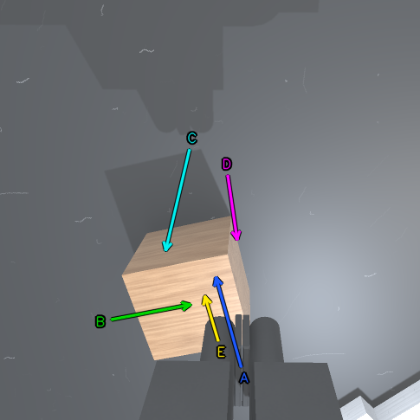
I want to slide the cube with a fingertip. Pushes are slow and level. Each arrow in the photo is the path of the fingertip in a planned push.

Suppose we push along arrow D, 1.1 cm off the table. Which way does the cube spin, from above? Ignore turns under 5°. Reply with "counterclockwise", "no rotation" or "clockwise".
clockwise
